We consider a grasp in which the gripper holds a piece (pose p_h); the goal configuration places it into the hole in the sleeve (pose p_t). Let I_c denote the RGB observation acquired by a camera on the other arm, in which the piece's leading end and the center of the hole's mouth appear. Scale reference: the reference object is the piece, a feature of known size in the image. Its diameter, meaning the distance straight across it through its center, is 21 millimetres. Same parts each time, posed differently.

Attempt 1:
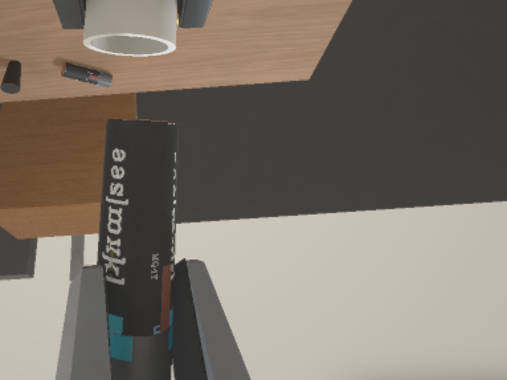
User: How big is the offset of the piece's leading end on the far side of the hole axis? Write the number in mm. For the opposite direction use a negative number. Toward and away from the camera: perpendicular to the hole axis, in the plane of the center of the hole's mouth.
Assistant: 2.4
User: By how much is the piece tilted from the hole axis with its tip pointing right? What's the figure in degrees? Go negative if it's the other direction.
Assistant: 0
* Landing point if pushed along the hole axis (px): [146, 48]

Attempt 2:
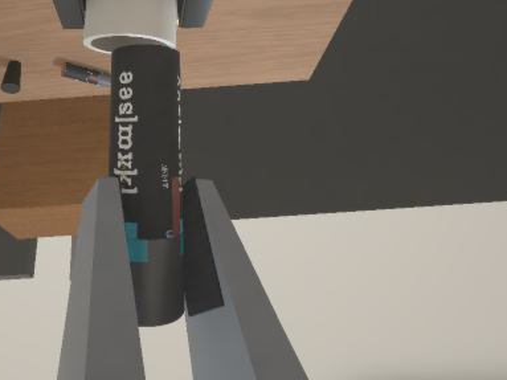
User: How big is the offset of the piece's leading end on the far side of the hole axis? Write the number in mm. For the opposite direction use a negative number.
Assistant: 4.8
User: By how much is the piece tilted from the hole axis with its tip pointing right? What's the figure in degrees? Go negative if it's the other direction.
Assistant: -2
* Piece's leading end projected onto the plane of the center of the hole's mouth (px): [145, 50]

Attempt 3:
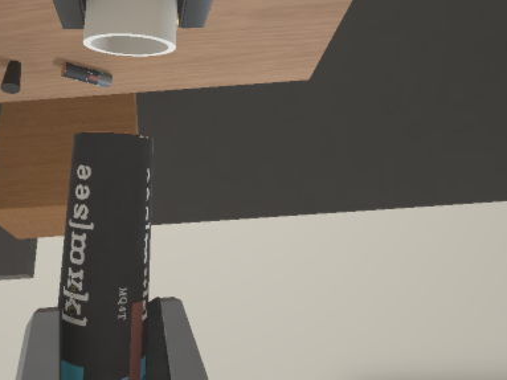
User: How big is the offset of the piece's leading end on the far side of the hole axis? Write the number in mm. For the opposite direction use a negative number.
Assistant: -6.4
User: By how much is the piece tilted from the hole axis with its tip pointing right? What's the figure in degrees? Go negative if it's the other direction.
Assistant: 0
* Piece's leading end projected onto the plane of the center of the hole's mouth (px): [119, 40]

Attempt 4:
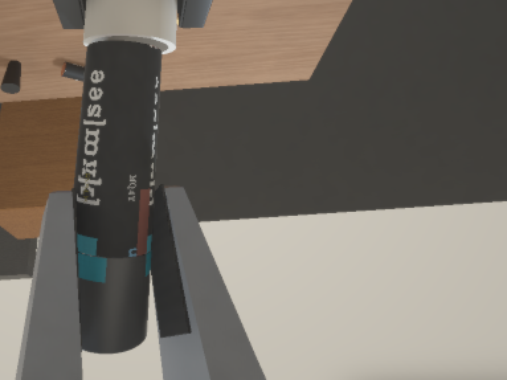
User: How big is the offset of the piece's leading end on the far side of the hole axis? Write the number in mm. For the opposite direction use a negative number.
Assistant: -5.3
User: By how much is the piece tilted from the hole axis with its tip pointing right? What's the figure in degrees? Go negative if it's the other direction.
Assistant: 1
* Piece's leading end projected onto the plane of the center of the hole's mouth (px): [125, 41]

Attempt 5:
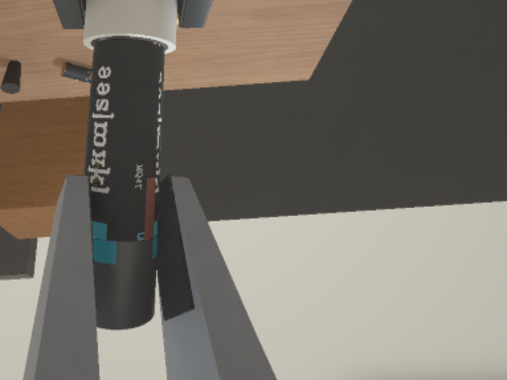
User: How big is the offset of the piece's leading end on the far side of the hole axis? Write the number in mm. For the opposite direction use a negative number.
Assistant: 0.0
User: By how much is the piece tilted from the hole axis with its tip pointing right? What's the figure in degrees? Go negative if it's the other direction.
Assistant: 0
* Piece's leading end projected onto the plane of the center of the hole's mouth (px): [129, 46]

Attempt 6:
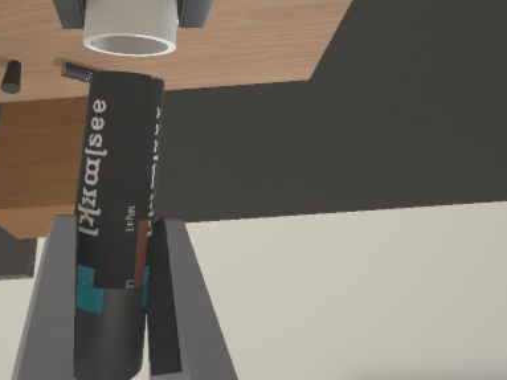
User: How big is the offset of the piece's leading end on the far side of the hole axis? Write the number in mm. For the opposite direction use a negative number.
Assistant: -2.3
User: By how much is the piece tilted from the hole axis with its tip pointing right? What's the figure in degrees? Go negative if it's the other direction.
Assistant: 2
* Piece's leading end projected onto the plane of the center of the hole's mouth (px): [129, 44]

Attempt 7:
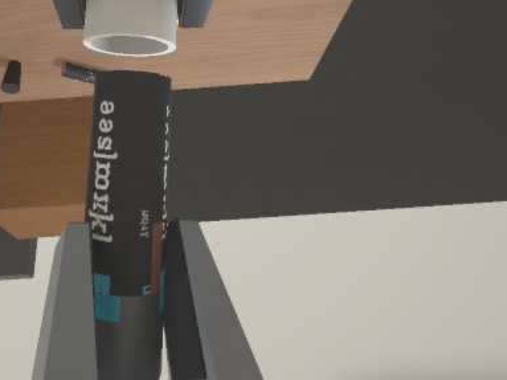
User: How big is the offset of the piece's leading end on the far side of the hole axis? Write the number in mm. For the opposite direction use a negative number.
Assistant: -5.9
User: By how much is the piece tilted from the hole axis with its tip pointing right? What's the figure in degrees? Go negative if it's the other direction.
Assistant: 0
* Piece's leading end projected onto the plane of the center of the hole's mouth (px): [135, 41]

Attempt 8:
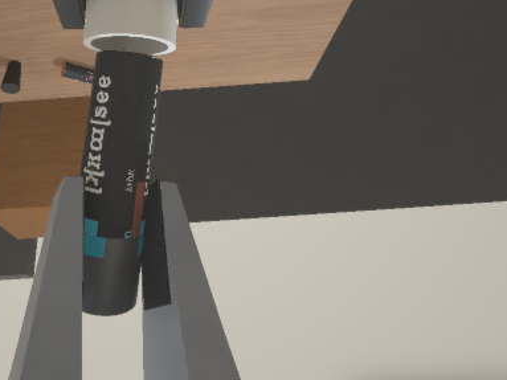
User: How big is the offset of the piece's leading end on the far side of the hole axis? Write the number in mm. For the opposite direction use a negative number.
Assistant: 7.0
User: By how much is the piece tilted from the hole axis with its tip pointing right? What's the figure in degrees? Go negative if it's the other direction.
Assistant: 4
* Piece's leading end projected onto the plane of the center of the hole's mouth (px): [130, 51]
